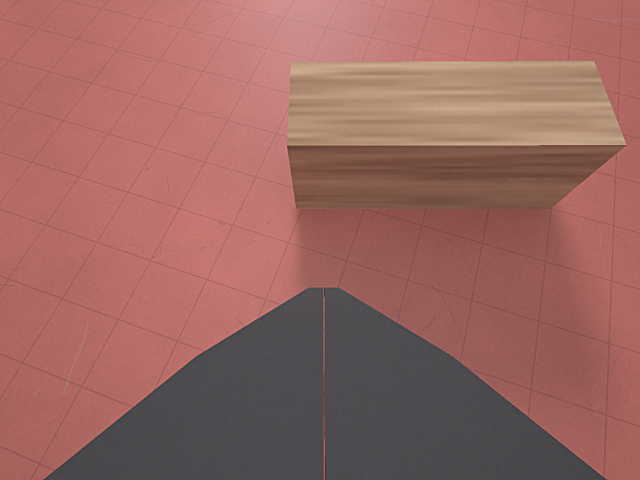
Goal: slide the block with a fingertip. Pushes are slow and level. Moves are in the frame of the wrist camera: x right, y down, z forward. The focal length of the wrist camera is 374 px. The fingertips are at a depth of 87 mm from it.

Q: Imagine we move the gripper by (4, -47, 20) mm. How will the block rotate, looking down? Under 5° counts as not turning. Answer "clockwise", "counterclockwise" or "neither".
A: clockwise

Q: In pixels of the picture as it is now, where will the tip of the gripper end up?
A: (337, 119)

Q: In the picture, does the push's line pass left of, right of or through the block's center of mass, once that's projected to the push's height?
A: Left of it

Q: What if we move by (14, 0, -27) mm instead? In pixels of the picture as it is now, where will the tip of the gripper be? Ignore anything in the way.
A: (411, 319)

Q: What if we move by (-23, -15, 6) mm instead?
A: (230, 228)

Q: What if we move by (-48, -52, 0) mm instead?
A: (115, 71)
